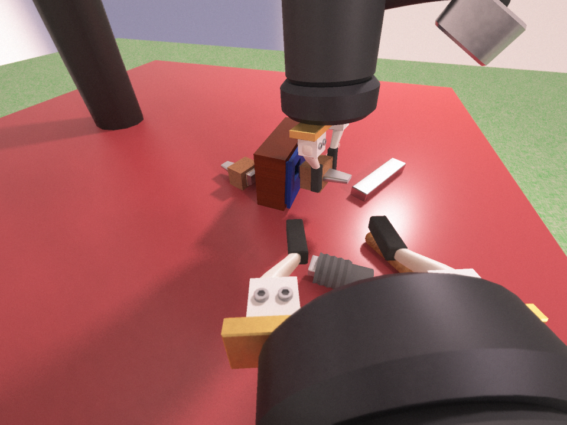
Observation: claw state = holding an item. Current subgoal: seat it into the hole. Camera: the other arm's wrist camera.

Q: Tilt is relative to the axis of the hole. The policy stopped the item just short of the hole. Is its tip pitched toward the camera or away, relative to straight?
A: Its tip is pitched away from the camera.
